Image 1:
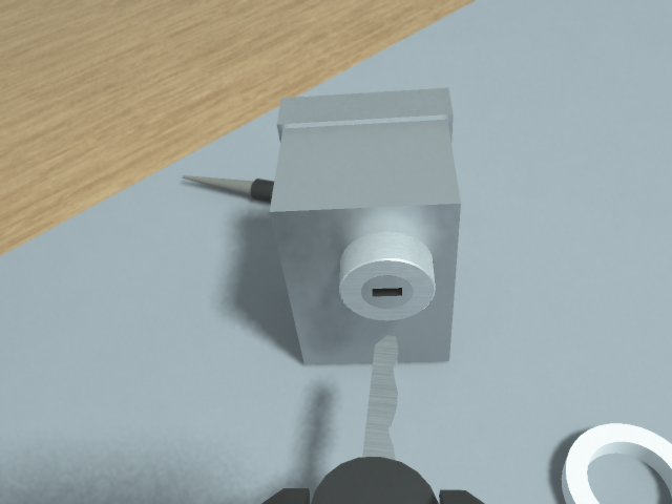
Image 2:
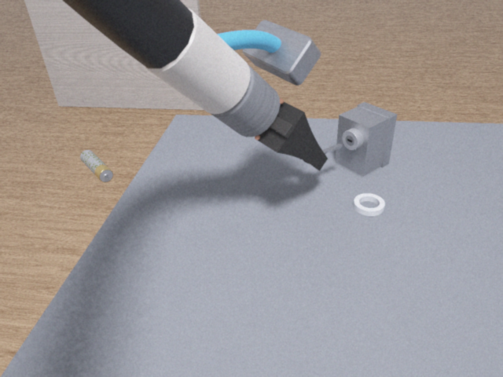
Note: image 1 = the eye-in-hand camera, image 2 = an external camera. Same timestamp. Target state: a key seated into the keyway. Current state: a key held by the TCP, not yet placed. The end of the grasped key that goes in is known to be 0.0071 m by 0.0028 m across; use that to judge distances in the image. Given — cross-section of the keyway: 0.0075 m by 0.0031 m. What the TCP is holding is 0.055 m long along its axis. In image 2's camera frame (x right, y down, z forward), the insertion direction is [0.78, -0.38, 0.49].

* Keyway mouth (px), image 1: (387, 292)
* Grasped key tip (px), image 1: (391, 339)
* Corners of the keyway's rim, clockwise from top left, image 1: (371, 288), (402, 287), (402, 295), (372, 296)
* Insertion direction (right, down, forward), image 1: [0.03, -0.72, 0.69]
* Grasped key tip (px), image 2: (342, 145)
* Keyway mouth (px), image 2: (349, 140)
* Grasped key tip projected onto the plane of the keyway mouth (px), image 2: (350, 141)
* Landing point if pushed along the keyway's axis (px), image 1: (389, 293)
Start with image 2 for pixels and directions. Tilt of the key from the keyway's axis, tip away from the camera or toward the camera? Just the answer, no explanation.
Toward
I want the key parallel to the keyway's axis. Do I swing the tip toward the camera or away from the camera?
Away
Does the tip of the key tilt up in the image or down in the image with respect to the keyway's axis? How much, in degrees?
Down, 3.8 degrees
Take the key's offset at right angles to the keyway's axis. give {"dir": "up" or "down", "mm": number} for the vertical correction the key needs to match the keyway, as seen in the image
{"dir": "up", "mm": 0.9}
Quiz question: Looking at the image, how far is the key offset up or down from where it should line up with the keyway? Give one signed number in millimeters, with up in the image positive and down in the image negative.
-0.9 mm
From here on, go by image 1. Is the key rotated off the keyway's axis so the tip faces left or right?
Right
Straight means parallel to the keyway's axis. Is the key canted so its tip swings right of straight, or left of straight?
Right
